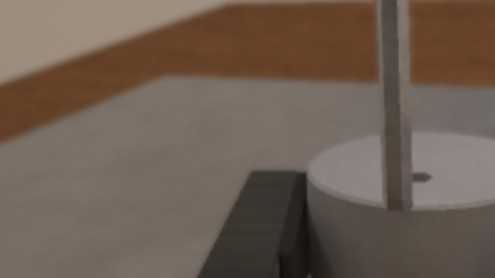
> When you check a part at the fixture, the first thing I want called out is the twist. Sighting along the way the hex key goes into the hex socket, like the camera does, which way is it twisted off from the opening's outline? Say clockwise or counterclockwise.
clockwise

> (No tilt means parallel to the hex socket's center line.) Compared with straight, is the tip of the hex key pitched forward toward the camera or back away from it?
The tip is pitched back away from the camera.

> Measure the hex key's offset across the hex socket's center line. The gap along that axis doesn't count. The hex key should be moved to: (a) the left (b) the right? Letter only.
b

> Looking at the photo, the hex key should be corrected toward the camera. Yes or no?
No

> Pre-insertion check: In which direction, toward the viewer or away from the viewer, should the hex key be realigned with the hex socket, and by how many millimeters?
Away from the viewer, 12.5 mm

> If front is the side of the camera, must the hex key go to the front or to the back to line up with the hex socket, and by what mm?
To the back, 12.5 mm.
